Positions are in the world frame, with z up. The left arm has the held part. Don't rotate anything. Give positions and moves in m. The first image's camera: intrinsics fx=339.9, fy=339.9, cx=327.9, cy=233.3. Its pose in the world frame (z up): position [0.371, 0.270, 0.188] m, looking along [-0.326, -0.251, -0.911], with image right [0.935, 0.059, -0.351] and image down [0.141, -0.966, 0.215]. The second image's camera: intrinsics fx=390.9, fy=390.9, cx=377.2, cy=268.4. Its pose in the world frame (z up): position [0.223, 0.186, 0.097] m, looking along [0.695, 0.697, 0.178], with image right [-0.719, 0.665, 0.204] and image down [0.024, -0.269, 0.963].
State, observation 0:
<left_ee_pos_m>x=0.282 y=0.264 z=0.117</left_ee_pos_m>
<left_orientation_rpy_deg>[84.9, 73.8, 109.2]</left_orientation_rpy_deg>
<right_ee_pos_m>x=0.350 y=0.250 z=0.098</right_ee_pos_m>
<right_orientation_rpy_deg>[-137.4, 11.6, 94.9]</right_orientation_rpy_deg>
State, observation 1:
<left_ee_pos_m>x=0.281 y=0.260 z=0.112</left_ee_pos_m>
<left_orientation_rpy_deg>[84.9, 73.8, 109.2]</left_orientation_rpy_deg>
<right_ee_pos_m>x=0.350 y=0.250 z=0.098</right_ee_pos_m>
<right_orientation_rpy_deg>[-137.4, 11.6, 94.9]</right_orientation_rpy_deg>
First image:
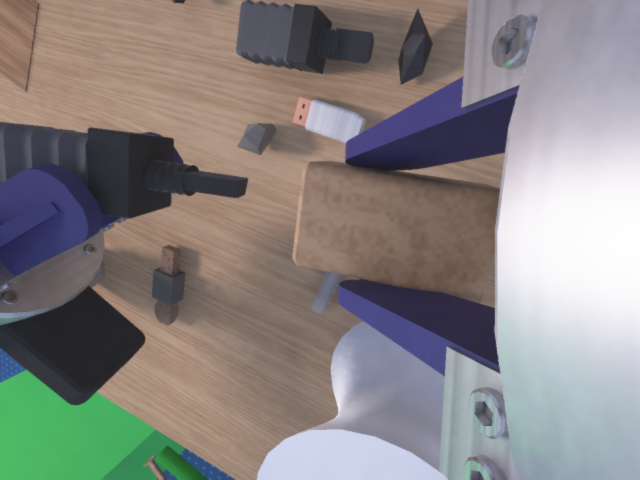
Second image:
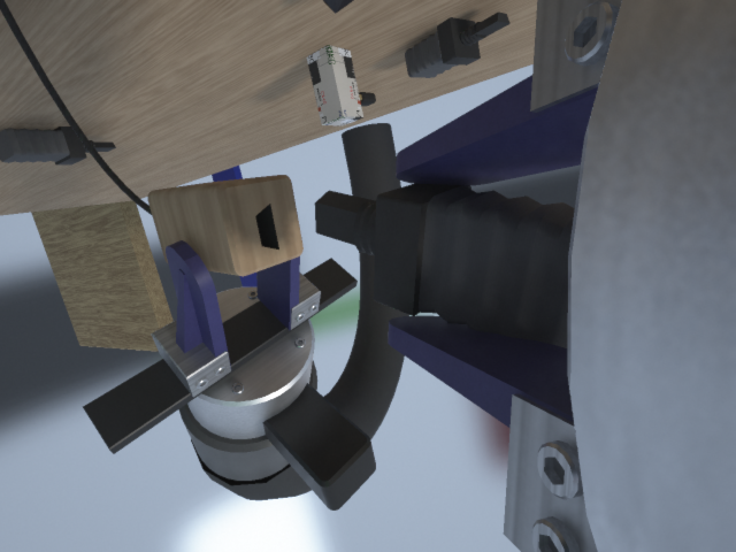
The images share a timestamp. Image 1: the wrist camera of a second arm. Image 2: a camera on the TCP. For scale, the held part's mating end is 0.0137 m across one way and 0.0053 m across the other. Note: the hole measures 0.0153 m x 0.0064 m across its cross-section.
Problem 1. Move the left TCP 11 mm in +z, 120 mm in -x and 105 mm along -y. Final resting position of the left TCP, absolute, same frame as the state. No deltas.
x=0.161 y=0.155 z=0.123
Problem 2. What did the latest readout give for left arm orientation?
[84.9, 73.8, 109.2]
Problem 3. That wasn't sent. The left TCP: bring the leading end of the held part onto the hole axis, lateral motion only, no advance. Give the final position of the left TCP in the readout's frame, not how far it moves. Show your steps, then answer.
Now at x=0.281 y=0.260 z=0.112
Move by x=0.000 y=-0.003 z=0.004
x: 0.281 + 0.000 = 0.281
y: 0.260 - 0.003 = 0.257
z: 0.112 + 0.004 = 0.116
Final answer: x=0.281 y=0.257 z=0.116
